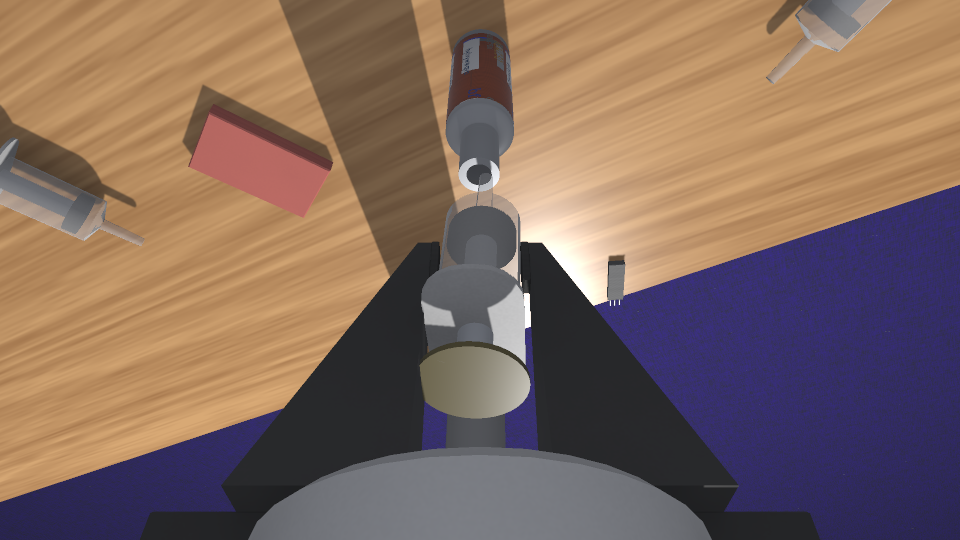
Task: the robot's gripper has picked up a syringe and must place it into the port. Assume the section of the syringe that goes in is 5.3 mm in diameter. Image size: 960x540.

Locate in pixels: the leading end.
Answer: (486, 178)
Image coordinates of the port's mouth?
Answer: (479, 174)
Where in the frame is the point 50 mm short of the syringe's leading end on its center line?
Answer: (478, 286)
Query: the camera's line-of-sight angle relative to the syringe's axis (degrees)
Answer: 34 degrees
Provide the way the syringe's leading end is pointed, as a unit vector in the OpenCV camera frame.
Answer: [0.05, -0.67, 0.74]
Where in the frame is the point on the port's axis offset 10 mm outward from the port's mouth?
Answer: (478, 193)
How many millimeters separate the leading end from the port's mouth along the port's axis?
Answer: 1.8 mm
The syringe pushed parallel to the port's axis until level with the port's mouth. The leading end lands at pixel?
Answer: (486, 175)
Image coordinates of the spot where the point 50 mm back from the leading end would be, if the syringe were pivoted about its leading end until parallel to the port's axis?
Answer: (485, 289)
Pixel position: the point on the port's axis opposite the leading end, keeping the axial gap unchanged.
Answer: (479, 178)
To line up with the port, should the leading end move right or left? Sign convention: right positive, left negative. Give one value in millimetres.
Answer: -2.3
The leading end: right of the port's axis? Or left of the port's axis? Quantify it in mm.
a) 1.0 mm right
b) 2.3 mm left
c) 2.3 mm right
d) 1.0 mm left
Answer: c
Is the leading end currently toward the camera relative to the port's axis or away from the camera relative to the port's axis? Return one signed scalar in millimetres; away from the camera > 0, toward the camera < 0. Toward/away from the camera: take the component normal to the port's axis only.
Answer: 0.1
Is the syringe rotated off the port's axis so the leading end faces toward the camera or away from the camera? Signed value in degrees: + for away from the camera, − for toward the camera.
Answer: 1
